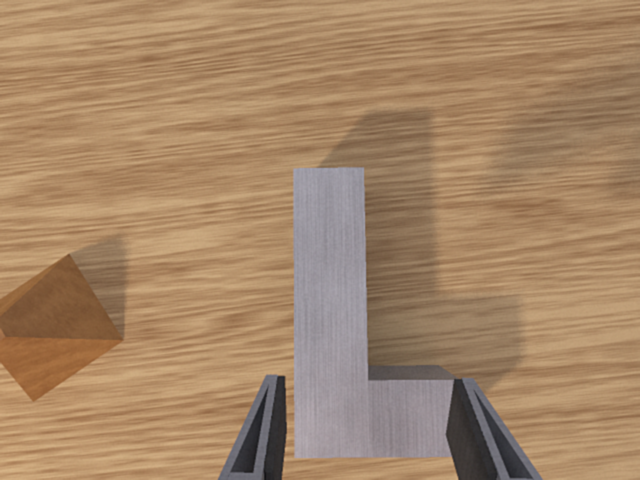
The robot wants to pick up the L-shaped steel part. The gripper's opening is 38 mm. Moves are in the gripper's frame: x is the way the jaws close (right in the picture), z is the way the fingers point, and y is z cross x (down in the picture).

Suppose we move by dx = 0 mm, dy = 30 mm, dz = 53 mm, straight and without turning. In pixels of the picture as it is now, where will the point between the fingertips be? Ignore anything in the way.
[352, 364]

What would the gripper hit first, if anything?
The L-shaped steel part

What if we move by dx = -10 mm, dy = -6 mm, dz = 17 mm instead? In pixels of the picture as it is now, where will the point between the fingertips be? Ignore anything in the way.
[325, 341]

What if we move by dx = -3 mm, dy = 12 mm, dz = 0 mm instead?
[351, 441]
